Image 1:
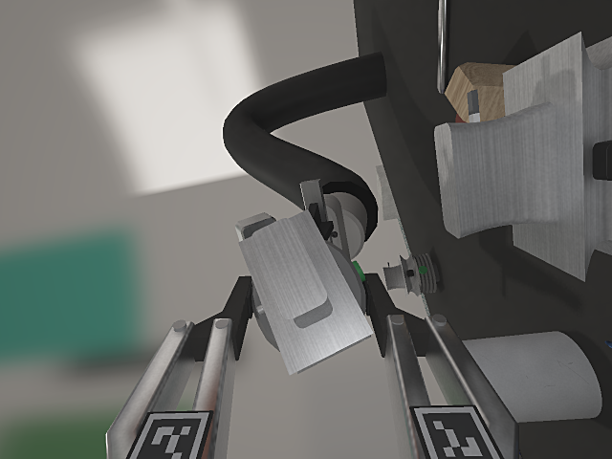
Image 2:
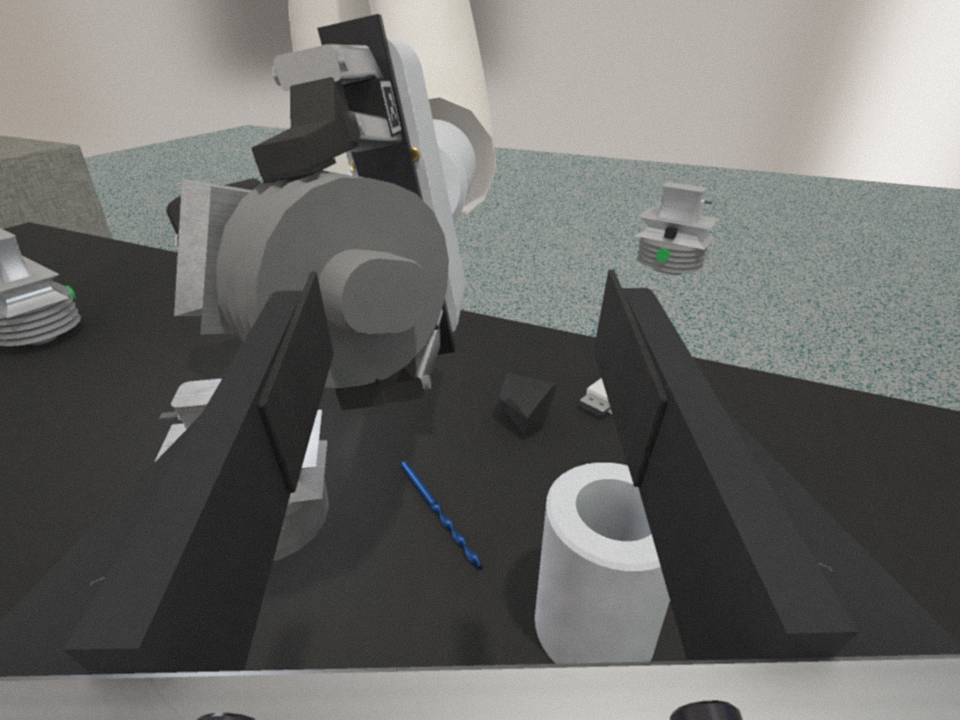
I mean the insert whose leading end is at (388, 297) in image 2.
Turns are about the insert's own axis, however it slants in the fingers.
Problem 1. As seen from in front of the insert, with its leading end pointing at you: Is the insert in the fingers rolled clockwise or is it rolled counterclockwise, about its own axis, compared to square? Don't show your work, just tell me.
clockwise

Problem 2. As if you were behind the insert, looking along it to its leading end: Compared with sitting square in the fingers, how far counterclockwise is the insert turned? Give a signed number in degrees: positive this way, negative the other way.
23

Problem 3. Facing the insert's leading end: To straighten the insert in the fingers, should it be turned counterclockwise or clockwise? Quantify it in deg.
counterclockwise, 23 degrees
